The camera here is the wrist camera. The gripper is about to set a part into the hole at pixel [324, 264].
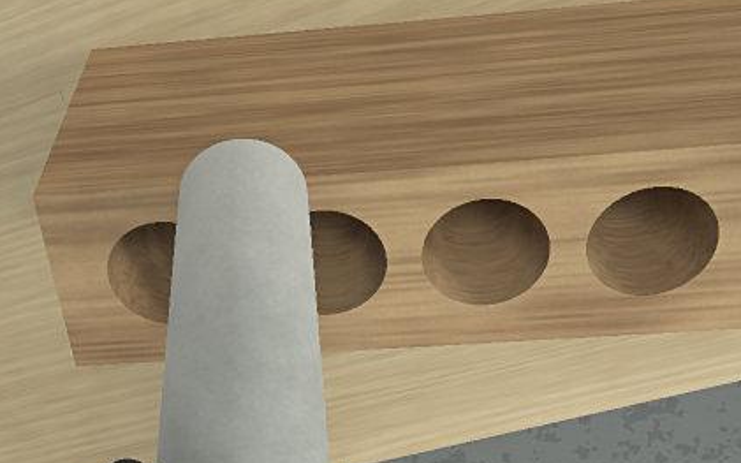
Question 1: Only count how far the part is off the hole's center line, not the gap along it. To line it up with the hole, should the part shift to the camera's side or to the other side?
the other side
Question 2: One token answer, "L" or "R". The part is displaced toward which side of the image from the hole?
L
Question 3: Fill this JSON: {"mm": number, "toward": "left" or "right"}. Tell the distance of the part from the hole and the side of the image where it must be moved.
{"mm": 13.6, "toward": "right"}
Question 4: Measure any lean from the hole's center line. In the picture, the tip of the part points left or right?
left
